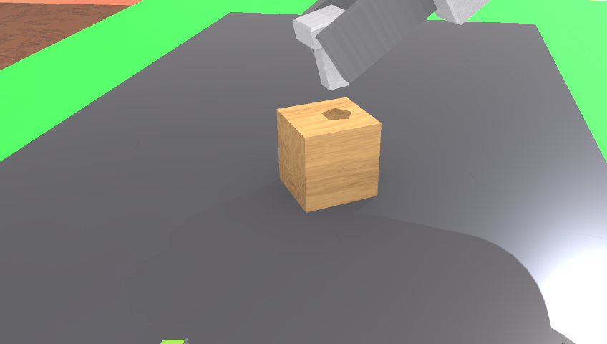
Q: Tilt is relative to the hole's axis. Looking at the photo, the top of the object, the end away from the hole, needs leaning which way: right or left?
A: right
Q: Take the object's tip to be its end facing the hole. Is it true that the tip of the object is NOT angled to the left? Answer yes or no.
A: yes
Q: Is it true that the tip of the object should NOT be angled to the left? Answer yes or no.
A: no
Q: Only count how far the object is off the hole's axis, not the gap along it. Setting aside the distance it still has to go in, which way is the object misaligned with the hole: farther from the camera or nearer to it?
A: Farther
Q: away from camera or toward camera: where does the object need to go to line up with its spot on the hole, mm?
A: toward camera, 2 mm
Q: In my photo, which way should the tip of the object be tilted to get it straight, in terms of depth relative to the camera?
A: Toward the camera
